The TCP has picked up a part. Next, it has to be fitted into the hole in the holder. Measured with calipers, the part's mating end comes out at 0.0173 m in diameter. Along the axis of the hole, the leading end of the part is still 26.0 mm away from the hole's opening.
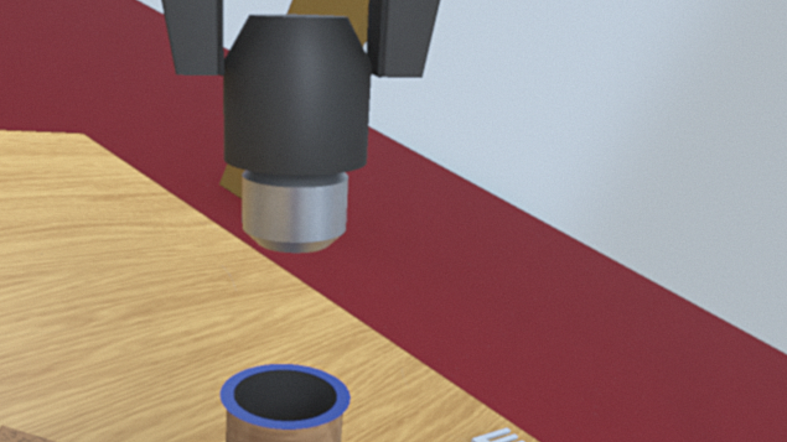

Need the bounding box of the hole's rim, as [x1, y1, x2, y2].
[233, 369, 337, 421]
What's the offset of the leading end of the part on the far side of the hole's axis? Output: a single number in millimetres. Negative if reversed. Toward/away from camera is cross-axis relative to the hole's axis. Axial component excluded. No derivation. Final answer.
6
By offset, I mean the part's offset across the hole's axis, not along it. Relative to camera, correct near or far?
Near
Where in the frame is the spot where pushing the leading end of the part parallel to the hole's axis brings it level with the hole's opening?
(288, 378)
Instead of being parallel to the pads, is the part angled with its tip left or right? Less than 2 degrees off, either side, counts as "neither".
neither
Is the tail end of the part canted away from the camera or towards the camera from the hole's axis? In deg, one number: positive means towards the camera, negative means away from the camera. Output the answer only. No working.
0
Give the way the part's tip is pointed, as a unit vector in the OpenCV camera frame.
[-0.02, 0.94, 0.34]
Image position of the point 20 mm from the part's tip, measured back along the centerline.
(296, 122)
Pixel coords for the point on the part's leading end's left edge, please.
(258, 240)
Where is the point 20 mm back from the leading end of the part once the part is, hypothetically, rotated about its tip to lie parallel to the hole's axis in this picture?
(298, 122)
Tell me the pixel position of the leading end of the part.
(293, 241)
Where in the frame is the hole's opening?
(285, 394)
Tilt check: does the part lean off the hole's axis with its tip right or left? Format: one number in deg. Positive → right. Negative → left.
1
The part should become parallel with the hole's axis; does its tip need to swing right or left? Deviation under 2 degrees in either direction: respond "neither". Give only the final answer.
neither
